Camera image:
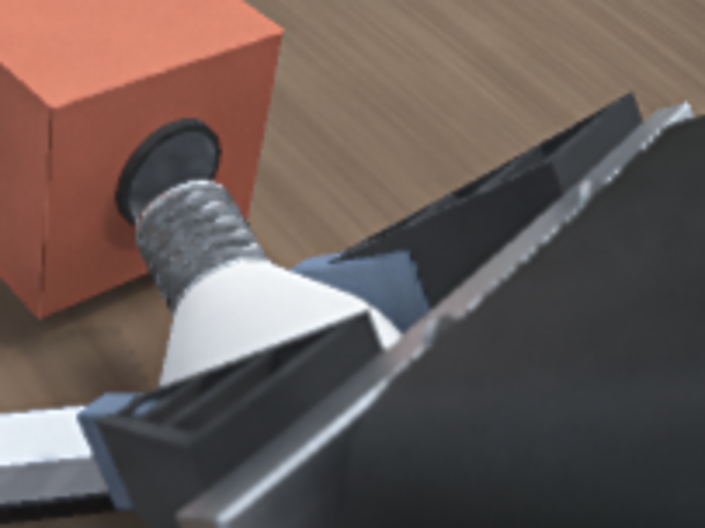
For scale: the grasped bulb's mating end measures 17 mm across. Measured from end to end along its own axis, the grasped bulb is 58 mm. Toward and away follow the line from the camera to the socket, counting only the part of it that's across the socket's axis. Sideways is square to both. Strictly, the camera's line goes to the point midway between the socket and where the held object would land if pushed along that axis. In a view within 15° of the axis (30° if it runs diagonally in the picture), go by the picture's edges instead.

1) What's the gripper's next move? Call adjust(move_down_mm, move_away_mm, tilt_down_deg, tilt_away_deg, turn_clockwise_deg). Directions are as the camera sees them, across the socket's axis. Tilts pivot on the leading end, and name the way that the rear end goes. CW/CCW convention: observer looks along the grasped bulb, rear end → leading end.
adjust(-3.6, 3.1, -15, 3, 0)
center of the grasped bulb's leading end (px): (181,217)
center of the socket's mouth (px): (173,178)
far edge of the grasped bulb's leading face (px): (203,237)
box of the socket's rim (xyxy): [129, 131, 214, 223]
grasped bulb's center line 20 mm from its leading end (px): (236,317)
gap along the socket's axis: 8.3 mm
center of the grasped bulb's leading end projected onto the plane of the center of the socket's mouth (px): (149,188)
